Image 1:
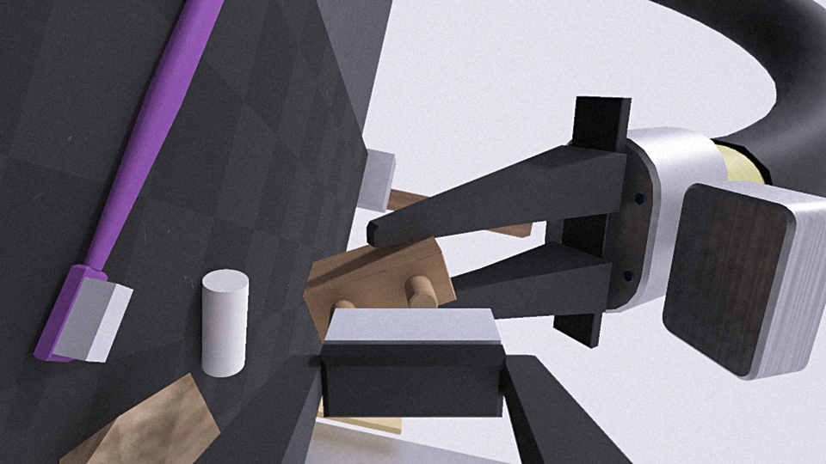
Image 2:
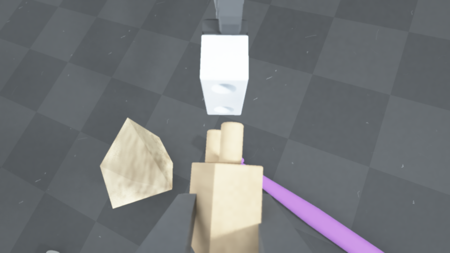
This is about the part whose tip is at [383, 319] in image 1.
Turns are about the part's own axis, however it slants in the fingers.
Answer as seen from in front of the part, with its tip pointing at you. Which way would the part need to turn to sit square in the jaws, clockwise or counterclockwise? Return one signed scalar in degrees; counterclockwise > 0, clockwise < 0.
-17

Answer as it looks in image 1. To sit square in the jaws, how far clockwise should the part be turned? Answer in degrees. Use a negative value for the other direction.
+17

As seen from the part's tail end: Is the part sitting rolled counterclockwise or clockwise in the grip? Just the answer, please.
clockwise
